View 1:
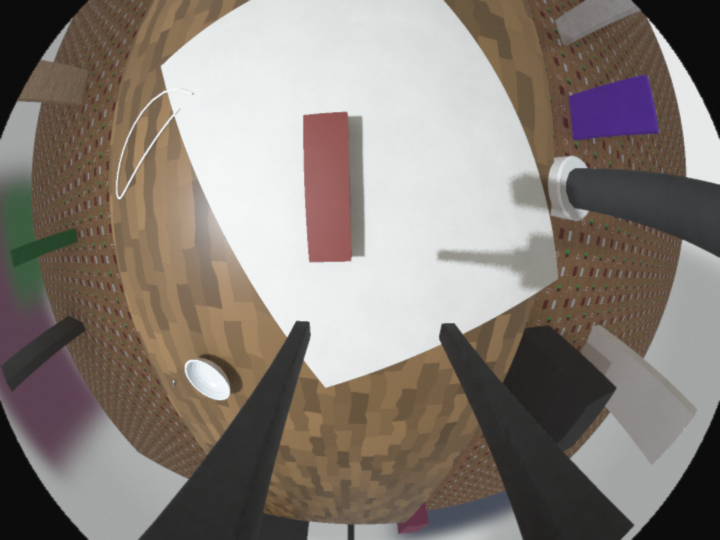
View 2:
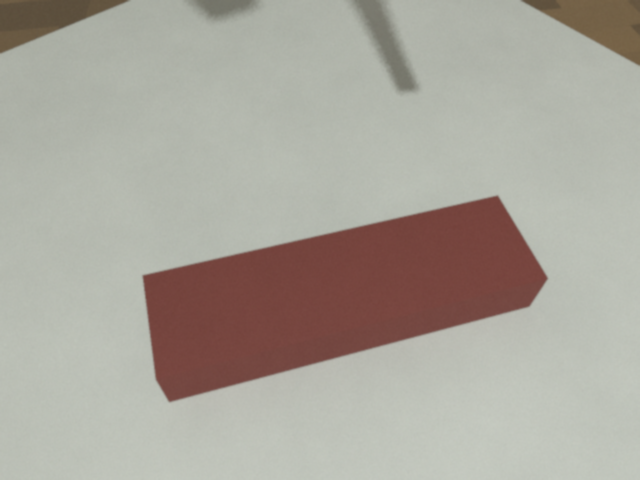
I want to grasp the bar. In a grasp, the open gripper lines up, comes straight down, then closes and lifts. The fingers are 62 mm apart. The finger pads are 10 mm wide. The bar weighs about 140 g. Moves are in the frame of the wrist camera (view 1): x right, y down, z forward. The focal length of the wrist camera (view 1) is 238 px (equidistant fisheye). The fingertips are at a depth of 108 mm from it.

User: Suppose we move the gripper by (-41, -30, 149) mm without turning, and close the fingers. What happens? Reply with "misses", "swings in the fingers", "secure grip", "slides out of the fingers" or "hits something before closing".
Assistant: misses

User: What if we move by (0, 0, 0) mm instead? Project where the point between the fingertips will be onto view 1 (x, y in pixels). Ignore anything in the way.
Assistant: (377, 331)

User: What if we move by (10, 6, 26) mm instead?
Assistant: (390, 329)

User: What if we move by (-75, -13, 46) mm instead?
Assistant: (261, 292)

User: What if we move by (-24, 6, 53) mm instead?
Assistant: (336, 320)
